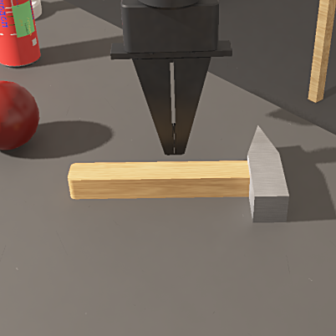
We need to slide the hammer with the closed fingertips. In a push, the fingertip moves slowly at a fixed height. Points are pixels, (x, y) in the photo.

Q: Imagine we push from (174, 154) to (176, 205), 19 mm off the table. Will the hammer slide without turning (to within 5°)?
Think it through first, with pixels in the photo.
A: In the photo, it goes mostly down.
The center of mass is at (255, 177).
The push's line passes left of the center of mass.
Pushing down, left of the center of mass, turns it counterclockwise.
Answer: No
